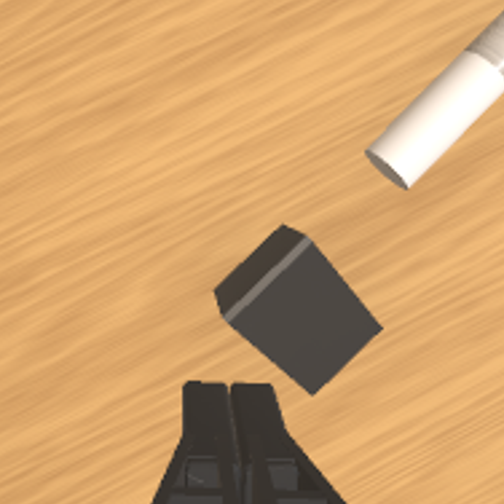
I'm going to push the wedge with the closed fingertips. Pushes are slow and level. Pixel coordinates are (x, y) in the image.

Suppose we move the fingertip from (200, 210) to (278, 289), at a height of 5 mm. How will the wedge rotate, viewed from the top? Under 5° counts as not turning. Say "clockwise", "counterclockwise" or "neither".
neither
